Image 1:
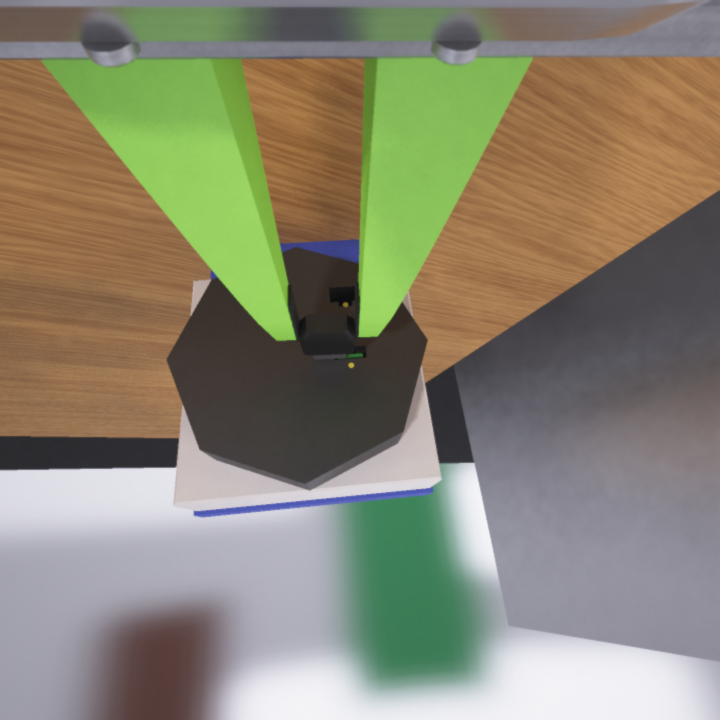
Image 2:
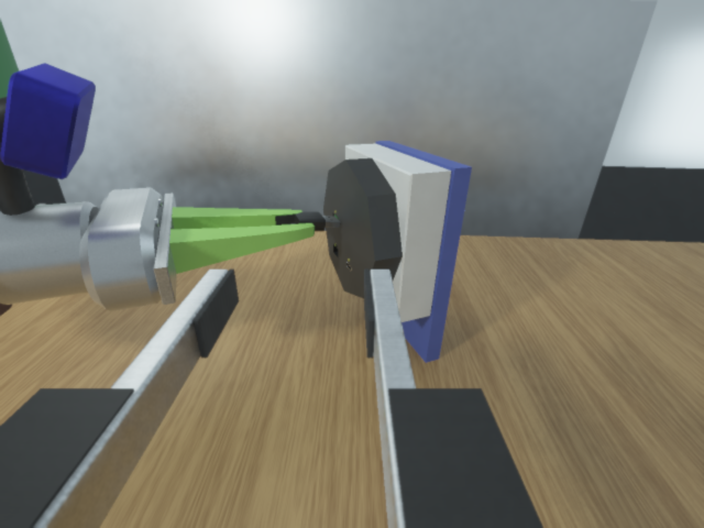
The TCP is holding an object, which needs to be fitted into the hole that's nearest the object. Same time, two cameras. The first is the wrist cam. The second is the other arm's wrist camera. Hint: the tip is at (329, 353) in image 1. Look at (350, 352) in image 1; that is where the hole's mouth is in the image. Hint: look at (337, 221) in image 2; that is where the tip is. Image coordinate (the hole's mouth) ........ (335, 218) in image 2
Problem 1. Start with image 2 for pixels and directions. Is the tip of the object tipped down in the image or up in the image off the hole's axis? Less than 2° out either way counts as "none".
Down
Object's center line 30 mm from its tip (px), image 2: (297, 221)
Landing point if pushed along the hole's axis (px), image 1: (329, 355)
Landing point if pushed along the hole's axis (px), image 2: (339, 221)
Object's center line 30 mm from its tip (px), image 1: (326, 323)
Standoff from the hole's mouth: 2 mm
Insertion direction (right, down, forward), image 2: [0.93, -0.16, 0.34]
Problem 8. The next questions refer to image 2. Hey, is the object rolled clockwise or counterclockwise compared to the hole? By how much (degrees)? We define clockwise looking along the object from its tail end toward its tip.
Clockwise, 2°
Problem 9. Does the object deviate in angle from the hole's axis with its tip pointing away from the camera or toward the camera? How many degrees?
Away, 3°
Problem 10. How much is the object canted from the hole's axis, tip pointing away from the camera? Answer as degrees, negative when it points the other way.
3
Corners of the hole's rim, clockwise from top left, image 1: (333, 347), (365, 345), (367, 357), (334, 360)
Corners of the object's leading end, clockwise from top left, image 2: (335, 215), (340, 221), (339, 227), (334, 221)
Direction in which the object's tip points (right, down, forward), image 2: [0.92, -0.03, 0.40]
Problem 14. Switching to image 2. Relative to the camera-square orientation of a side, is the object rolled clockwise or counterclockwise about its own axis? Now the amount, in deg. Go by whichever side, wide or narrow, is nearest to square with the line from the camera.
Hard to tell from this view: probably between 34° clockwise and 3° clockwise. I'd look again from closer, or from another side.
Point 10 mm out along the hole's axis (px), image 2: (323, 220)
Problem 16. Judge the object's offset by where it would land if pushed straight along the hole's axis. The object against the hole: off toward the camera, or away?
toward the camera
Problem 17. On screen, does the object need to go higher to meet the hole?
Yes
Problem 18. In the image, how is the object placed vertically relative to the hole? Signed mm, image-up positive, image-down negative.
-3 mm
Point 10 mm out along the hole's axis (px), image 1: (350, 340)
